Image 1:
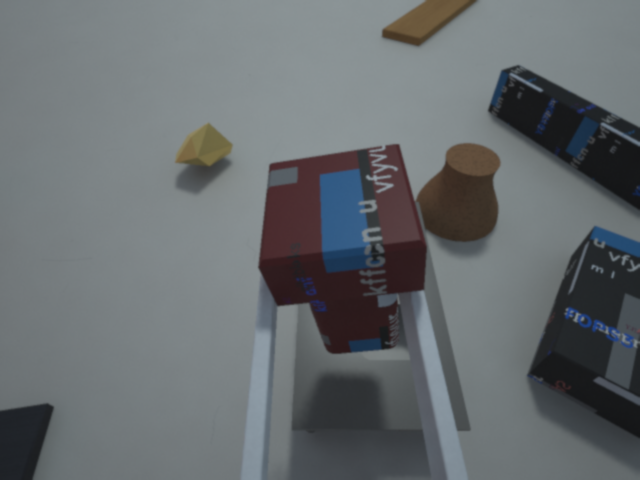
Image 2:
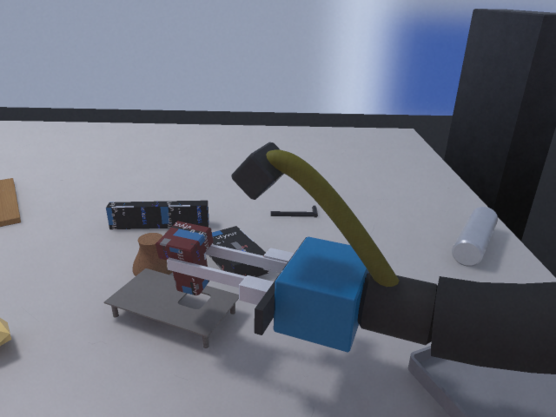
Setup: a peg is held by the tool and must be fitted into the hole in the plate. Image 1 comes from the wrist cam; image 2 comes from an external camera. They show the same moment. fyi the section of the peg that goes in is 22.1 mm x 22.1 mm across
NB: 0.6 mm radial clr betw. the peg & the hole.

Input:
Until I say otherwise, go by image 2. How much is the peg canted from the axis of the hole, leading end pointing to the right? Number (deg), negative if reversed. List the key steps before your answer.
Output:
Leading end at (193, 284)
50 mm back along its center line: (183, 236)
If it were straight, that would be at (189, 231)
The difference has a component of 5.6 px to the left
At about 1.32 px/mm, that's 5.6 / 1.32 = 4.2 mm
Its top leans asin(4.2 / 50) = 5° that way, so its leading end points to the right
Answer: +5
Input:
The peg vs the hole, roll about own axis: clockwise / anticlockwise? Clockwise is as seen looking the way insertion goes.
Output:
Anticlockwise
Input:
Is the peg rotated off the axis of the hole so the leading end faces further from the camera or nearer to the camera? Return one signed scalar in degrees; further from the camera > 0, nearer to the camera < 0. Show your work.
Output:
Leading end at (193, 284)
50 mm back along its center line: (183, 236)
If it were straight, that would be at (189, 231)
The difference has a component of 3.6 px nearer to the camera
At about 0.63 px/mm, that's 3.6 / 0.63 = 5.7 mm
Its top leans asin(5.7 / 50) = 7° that way, so its leading end points further from the camera
Answer: +7
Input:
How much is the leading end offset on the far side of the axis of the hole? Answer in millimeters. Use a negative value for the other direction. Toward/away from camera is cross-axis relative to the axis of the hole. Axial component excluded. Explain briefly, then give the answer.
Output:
Image 2: leading end at (193, 284), hole at (194, 299)
Image 1: leading end at (358, 317), hole at (389, 330)
Let g be the gap along the axis, d the offset away from image 2's camera, and s the offset to the right in image 2
s ≈ 0.2 mm
In image 2 it looks 12.3 mm out along the axis: 0.79 g + 0.61 d = 12.3
In image 1 it looks -10.0 mm across the axis (right is positive): 0.59 d + 0.81 s = -10.0
Solving: g = 28.9 mm, d = -17.2 mm
Answer: -17.2
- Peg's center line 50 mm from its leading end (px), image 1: (336, 201)
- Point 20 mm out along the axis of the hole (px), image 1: (396, 303)
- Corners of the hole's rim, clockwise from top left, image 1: (357, 304), (415, 304), (425, 360), (361, 360)
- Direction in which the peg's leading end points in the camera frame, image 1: [0.17, 0.64, 0.75]
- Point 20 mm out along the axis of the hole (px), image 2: (192, 280)
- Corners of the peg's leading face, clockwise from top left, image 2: (188, 272), (211, 278), (198, 296), (174, 290)
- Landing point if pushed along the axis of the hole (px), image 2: (195, 311)
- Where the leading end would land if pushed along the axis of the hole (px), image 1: (355, 356)
